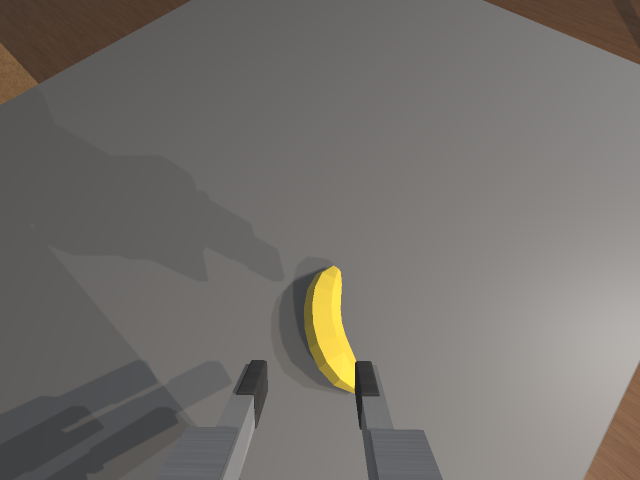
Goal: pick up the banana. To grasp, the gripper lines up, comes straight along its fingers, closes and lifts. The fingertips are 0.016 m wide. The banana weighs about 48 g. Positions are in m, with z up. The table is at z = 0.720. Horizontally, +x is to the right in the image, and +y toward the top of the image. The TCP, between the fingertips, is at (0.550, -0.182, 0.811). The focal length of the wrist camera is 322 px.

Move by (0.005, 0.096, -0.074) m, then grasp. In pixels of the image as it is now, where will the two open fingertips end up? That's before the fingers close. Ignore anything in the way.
(294, 264) and (348, 264)

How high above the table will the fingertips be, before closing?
0.017 m

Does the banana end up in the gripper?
No

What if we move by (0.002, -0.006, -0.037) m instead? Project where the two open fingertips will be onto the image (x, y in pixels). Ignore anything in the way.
(279, 389) and (353, 390)

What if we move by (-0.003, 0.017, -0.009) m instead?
(266, 346) and (346, 347)

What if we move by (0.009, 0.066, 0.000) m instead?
(288, 265) and (363, 265)

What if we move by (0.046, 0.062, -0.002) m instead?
(347, 271) and (422, 271)

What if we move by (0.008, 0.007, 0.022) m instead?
(277, 358) and (373, 359)

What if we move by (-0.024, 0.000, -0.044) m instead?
(243, 379) and (314, 380)
